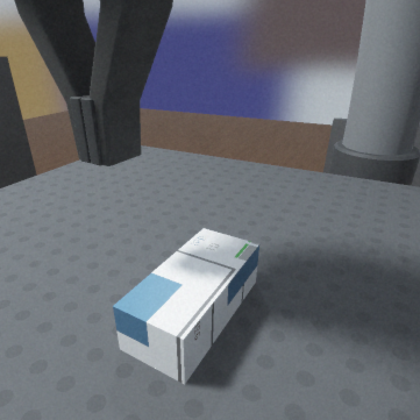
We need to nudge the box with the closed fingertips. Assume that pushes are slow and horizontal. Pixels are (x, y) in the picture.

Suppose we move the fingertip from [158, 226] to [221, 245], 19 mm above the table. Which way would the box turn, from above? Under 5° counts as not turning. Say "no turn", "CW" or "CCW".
CW
